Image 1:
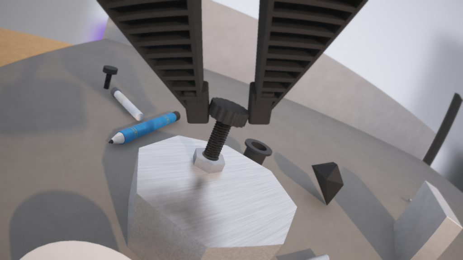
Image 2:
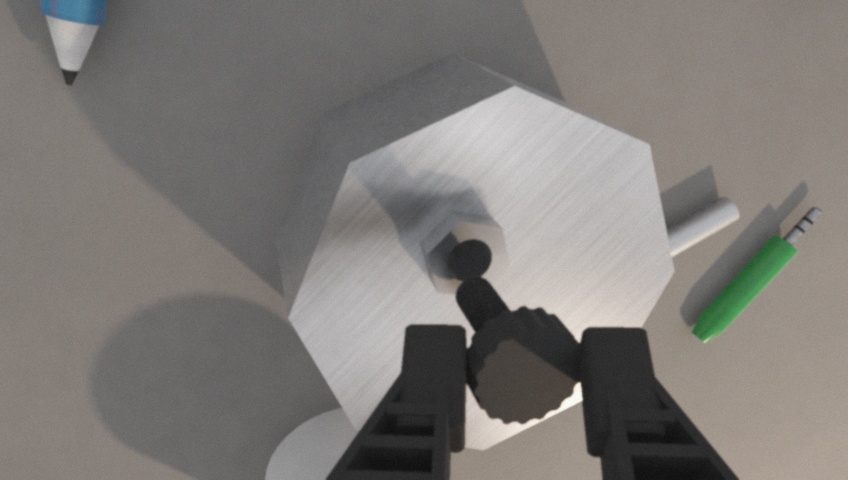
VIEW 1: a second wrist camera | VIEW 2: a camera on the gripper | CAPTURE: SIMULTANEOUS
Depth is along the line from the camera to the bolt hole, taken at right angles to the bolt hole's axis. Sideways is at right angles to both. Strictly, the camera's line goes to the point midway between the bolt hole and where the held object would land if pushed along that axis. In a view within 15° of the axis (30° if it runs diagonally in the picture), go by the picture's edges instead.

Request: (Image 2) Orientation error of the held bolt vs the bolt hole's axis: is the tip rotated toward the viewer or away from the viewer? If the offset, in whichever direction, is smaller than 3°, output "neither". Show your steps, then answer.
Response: If it were straight, the held bolt would be seen about 36° from end-on
It's seen about 36° from end-on
Its tail end leans 36 - 36 = 0°
Final answer: neither

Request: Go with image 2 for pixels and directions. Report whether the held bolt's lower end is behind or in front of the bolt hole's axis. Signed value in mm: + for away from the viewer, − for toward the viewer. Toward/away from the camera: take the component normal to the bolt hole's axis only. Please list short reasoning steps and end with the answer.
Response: Image 2: tip at (473, 293), bolt hole at (469, 260)
Image 1: tip at (210, 155), bolt hole at (210, 155)
Let g be the gap along the axis, d the offset away from image 2's camera, and s the offset to the right in image 2
s ≈ -3.2 mm
In image 2 it looks 5.5 mm out along the axis: 0.55 g + 0.83 d + 0.02 s = 5.5
In image 1 it looks 0.4 mm out along the axis: 0.89 g - 0.37 d + 0.27 s = 0.4
Solving: g = 3.3 mm, d = 4.5 mm
Final answer: 4.5

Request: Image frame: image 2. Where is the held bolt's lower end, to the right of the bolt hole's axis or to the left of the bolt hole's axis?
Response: Left

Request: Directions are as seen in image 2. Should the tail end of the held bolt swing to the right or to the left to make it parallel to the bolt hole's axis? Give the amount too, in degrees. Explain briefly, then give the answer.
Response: Tip at (473, 293)
20 mm back along its center line: (512, 350)
If it were straight, that would be at (512, 350)
The difference has a component of 0.0 px to the left
At about 5.87 px/mm, that's 0.0 / 5.87 = 0.0 mm
Its tail end leans asin(0.0 / 20) = 0° that way
Final answer: 0°

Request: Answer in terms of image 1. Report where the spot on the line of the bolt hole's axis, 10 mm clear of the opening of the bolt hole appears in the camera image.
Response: (216, 139)

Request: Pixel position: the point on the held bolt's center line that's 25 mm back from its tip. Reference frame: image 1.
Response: (229, 110)

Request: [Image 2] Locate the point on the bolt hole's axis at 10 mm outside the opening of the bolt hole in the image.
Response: (487, 284)

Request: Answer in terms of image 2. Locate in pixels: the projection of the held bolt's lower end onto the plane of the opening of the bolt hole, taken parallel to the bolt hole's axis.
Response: (467, 285)

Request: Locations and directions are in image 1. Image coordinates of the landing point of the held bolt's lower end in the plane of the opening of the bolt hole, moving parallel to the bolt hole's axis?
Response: (208, 160)

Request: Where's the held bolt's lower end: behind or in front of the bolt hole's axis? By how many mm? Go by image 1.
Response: In front, 5.5 mm

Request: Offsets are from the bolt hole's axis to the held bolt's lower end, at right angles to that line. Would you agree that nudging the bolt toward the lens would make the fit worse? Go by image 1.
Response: Yes
